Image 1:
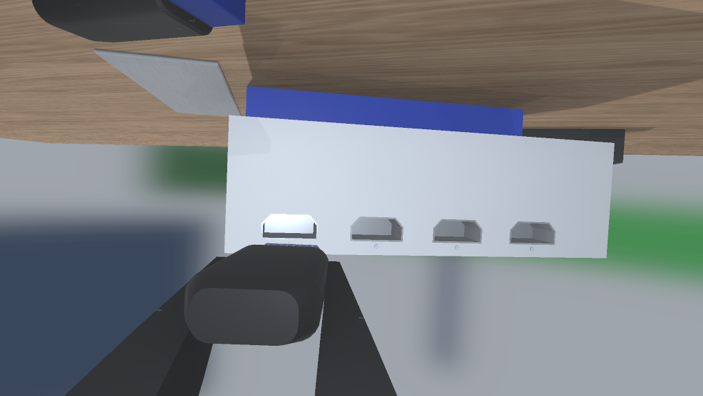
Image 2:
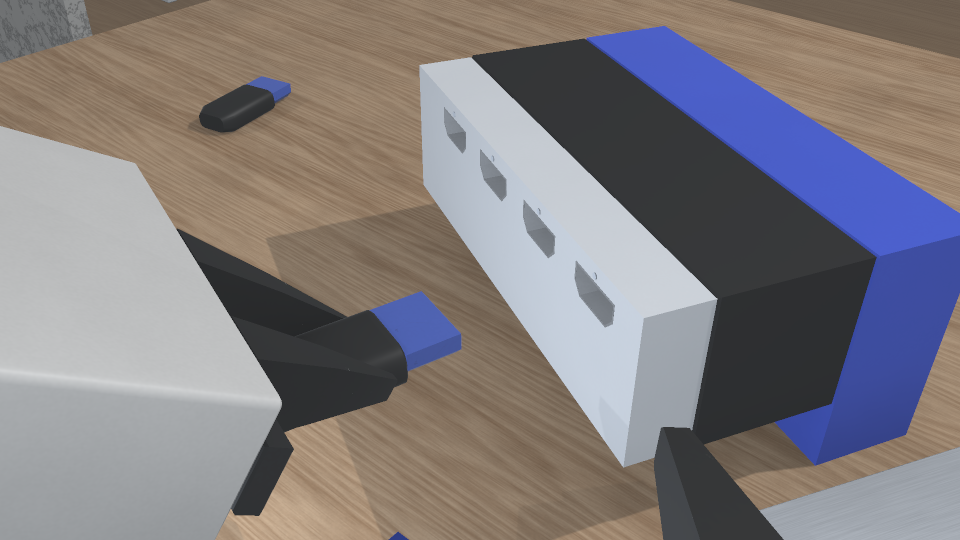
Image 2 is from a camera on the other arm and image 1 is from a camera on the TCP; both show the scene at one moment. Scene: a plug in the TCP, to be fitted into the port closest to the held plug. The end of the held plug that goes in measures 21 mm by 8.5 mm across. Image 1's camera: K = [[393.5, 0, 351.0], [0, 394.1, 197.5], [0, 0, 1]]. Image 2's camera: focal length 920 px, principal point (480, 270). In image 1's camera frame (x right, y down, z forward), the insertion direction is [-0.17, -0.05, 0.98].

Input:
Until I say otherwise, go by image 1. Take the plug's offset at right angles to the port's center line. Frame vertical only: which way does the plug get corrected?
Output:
Toward the top

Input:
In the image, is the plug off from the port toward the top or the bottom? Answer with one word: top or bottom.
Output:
bottom

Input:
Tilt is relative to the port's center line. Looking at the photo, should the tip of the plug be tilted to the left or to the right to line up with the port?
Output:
To the left.

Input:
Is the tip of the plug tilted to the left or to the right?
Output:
The tip is tilted to the right.

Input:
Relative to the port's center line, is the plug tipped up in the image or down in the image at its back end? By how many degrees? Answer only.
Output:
up, 2°
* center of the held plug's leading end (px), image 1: (291, 258)
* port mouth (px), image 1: (290, 227)
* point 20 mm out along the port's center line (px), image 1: (291, 233)
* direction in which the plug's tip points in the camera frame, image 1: [-0.02, -0.02, 1.00]
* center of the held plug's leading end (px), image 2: (441, 324)
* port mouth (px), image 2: (593, 296)
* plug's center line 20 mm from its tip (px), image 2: (372, 350)
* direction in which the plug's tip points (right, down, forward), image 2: [0.86, -0.31, 0.41]
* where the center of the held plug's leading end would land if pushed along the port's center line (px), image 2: (595, 286)
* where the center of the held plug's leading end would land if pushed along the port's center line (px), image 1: (288, 236)
